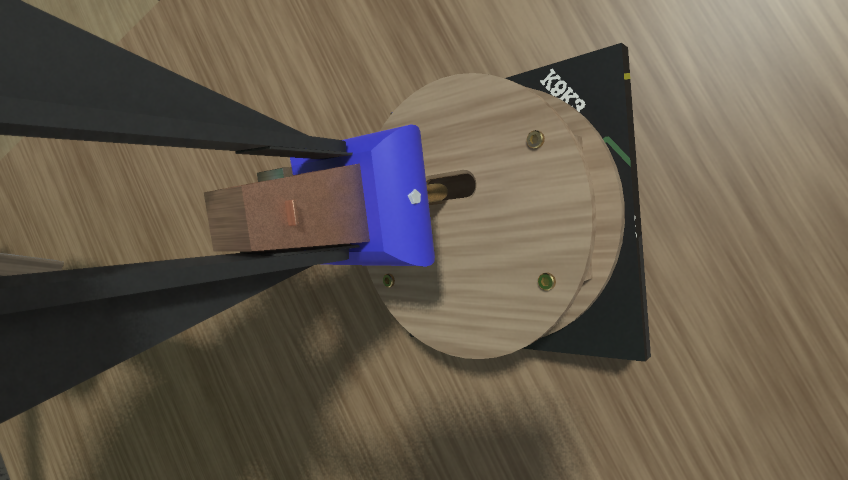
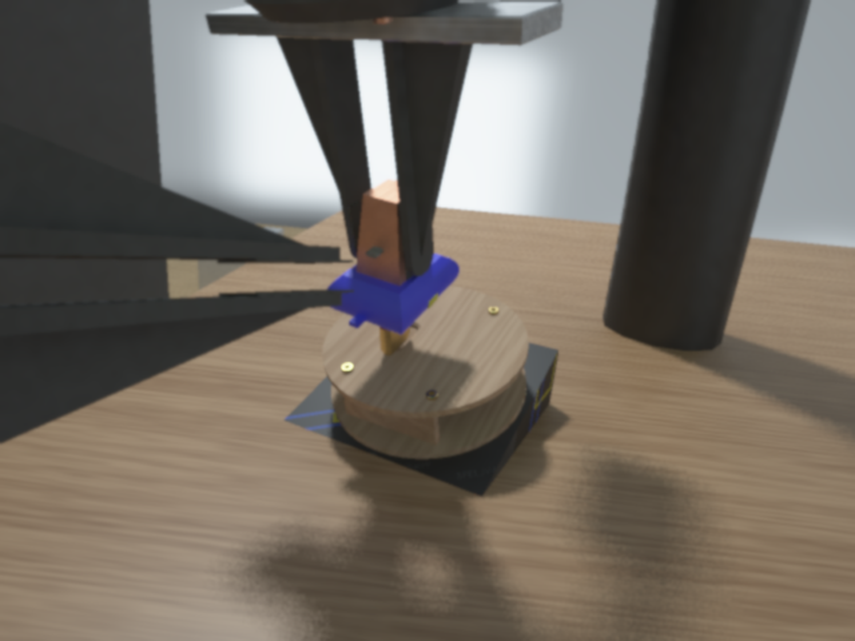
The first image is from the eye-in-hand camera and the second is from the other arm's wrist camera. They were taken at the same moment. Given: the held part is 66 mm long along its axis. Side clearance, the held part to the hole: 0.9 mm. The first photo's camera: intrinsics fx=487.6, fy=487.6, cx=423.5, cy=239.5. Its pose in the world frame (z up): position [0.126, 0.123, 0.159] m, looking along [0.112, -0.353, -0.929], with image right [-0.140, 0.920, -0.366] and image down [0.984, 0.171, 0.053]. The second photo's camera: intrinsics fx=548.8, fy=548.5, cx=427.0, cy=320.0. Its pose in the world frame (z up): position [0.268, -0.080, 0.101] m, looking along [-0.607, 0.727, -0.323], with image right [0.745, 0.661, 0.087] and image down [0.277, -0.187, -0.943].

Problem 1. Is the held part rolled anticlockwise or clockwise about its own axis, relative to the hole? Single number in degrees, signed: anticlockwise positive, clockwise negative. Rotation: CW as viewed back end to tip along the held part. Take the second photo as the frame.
-2

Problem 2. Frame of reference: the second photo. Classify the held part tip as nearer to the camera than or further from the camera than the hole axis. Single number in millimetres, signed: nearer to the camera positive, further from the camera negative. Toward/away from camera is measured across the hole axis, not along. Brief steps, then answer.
The second photo: tip at (395, 345), hole at (402, 336)
The first photo: tip at (428, 193), hole at (445, 188)
Let g be the gap along the axis, d the offset away from the second photo's camera, and s the offset to the right in the second photo
s ≈ -3.0 mm
In the second photo it looks -3.1 mm out along the axis: 0.8 g + 0.6 d + 0.01 s = -3.1
In the first photo it looks 5.3 mm out along the axis: 0.61 g - 0.59 d - 0.53 s = 5.3
Solving: g = 0.5 mm, d = -5.8 mm
Answer: 5.8

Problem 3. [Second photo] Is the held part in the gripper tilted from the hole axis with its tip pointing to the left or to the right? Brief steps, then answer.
Tip at (395, 345)
50 mm back along its center line: (393, 233)
If it were straight, that would be at (381, 231)
The difference has a component of 11.4 px to the right
At about 2.9 px/mm, that's 11.4 / 2.9 = 3.9 mm
Its back end leans asin(3.9 / 50) = 4° that way, so its tip points to the left
Answer: Left

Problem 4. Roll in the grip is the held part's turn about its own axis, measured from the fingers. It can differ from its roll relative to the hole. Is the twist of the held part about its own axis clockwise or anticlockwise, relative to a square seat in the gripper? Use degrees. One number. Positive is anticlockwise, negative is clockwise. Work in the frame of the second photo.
4

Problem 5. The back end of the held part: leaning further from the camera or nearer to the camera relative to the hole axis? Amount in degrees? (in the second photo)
Nearer, 2°

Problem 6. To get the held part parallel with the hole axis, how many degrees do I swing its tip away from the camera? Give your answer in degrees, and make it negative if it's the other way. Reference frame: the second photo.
-2
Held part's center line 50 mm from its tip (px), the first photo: (291, 211)
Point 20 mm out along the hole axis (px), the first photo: (399, 187)
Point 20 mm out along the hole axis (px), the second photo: (397, 295)
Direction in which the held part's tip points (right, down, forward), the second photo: [-0.02, 0.80, 0.60]
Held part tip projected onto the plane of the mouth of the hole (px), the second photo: (395, 345)
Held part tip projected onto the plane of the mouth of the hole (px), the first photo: (429, 193)

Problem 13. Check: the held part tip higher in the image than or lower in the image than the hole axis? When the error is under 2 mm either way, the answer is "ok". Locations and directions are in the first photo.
ok

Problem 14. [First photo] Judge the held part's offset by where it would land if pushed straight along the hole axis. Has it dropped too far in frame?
Yes
